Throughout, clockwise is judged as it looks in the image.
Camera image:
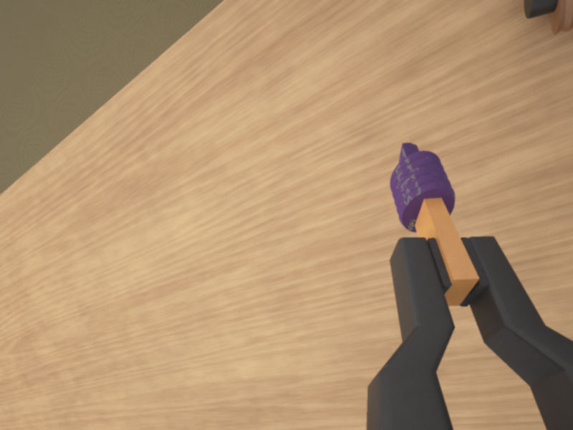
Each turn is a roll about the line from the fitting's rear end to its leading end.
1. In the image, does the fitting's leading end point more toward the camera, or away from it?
away
